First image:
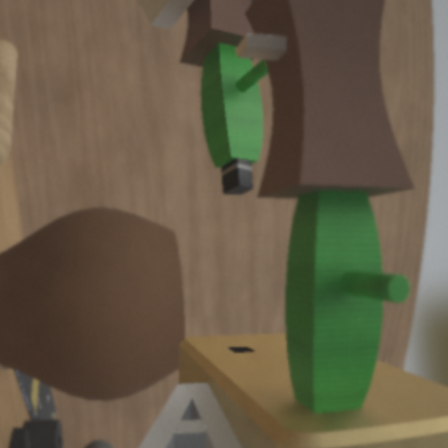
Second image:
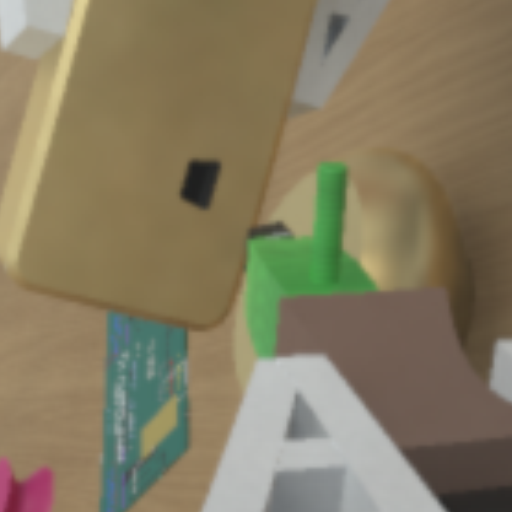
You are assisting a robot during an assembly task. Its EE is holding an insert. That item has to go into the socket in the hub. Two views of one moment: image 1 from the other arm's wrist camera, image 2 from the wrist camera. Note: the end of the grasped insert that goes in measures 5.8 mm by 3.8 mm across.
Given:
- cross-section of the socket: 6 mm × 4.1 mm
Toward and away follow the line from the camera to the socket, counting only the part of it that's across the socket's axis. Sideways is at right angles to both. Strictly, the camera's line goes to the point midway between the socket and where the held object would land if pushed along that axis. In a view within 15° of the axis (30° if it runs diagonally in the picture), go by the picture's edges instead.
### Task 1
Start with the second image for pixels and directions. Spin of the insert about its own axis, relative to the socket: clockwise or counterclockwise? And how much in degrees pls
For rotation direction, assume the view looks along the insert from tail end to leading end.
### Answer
Counterclockwise, 16°

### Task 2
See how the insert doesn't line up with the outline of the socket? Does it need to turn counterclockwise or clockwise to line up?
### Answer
clockwise

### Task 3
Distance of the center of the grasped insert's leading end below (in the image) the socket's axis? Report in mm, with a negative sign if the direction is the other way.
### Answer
3.2

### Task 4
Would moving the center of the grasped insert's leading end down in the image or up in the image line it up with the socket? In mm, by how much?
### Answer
Up, 3.2 mm

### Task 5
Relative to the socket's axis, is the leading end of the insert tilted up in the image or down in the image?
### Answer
Up

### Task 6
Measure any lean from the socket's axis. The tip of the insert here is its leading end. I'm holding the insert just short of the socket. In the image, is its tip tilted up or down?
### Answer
Up
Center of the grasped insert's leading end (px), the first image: (238, 191)
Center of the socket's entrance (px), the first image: (241, 349)
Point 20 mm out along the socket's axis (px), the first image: (242, 234)
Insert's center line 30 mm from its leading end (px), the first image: (224, 46)
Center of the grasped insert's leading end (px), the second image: (263, 249)
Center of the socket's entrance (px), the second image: (199, 182)
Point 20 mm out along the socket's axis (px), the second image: (251, 206)
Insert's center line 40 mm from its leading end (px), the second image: (405, 445)
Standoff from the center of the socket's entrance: 27.9 mm
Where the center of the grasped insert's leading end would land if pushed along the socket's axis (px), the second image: (189, 208)
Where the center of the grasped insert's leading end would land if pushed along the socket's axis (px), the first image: (238, 346)
